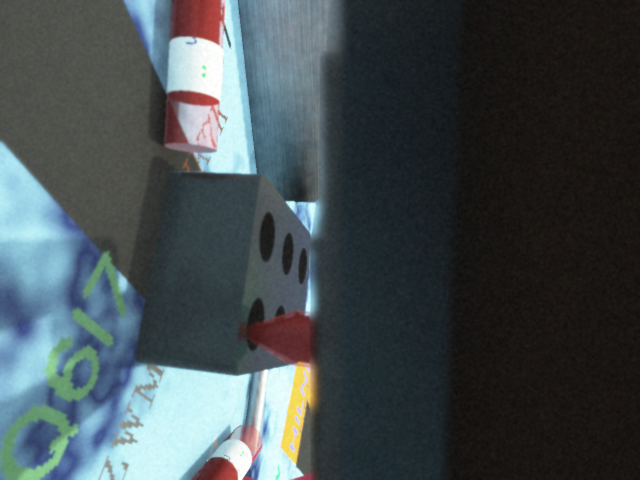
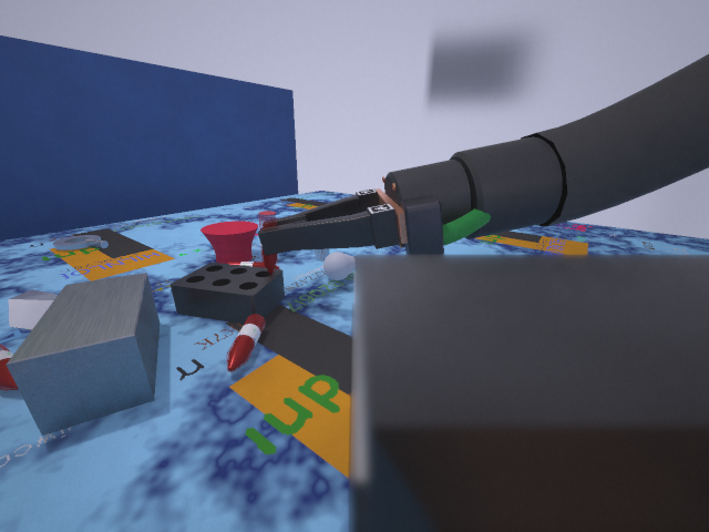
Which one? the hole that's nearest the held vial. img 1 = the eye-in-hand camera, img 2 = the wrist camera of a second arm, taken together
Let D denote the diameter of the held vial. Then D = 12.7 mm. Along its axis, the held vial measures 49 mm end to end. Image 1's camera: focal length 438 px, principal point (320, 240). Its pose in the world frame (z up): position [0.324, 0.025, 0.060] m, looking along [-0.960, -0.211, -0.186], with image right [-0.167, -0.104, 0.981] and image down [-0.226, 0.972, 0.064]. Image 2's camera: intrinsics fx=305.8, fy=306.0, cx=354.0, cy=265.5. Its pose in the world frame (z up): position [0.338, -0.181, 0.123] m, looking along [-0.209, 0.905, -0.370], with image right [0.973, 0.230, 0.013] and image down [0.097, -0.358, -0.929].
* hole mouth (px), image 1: (256, 324)
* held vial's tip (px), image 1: (248, 332)
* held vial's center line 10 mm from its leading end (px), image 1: (288, 336)
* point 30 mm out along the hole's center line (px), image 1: (374, 336)
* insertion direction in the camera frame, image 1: [-0.98, -0.06, 0.19]
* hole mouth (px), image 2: (263, 274)
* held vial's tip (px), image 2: (271, 273)
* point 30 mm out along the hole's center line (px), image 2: (260, 238)
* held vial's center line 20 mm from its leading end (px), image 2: (269, 250)
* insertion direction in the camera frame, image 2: [-0.01, 0.93, 0.37]
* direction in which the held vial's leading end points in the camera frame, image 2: [-0.04, 0.93, 0.37]
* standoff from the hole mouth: 0.2 mm
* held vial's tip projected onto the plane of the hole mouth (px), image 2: (271, 273)
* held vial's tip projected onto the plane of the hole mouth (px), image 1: (248, 332)
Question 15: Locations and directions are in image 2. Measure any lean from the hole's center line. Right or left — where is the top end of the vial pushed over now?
It is pushed over to the right.
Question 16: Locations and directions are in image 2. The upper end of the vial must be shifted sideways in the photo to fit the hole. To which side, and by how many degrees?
Left, 2°
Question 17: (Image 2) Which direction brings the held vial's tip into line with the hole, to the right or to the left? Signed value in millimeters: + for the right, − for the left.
-5.7
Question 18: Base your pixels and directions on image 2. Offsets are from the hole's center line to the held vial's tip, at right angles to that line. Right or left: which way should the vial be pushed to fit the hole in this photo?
It should be pushed to the left.
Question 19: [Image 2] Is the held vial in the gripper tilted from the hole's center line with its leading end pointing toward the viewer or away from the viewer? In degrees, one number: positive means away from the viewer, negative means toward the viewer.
1
